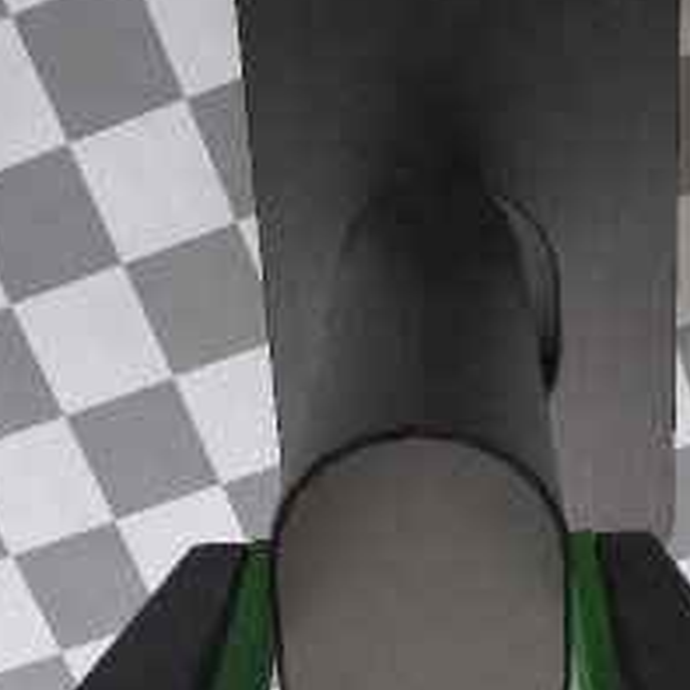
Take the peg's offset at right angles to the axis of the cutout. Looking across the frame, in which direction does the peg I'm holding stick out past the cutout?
To the left.
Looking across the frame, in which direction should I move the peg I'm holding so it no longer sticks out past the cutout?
To the right.
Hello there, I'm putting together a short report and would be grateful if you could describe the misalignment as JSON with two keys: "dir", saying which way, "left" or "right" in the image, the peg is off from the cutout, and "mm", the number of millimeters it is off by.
{"dir": "left", "mm": 3.8}
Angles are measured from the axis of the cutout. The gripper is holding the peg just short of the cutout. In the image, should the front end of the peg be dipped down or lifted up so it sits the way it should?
down
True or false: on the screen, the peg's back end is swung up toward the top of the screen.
False
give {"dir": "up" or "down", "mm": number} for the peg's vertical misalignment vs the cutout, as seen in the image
{"dir": "up", "mm": 8.3}
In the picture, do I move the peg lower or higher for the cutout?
Move it lower in the picture.
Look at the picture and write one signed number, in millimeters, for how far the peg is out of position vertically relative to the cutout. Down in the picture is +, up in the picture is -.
-8.3 mm
